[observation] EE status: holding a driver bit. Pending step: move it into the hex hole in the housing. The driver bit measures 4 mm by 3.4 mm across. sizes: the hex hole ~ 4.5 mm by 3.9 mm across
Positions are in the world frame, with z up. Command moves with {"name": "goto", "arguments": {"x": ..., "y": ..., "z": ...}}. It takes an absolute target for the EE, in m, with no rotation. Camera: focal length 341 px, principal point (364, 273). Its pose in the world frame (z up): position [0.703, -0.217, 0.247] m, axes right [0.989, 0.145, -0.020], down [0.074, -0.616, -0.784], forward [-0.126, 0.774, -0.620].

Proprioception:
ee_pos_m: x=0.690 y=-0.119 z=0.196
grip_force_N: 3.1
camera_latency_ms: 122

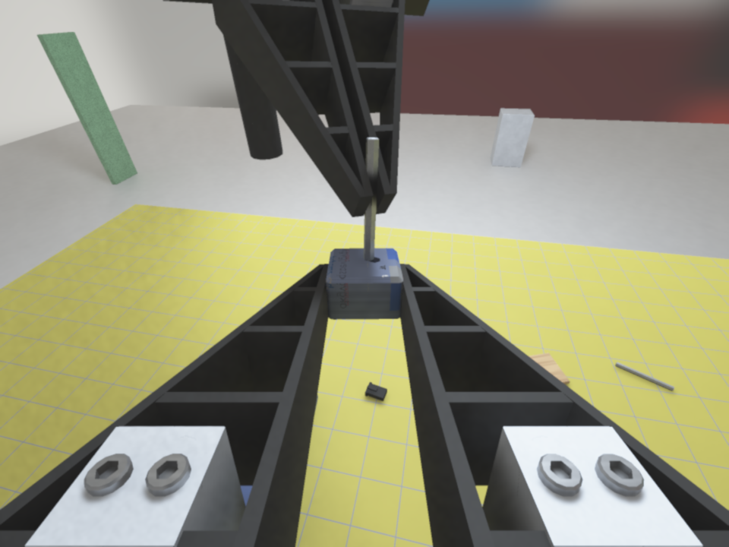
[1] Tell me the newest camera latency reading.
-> 122 ms

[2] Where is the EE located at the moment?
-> x=0.690 y=-0.119 z=0.196

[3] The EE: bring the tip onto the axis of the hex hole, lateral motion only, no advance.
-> {"name": "goto", "arguments": {"x": 0.692, "y": -0.119, "z": 0.196}}
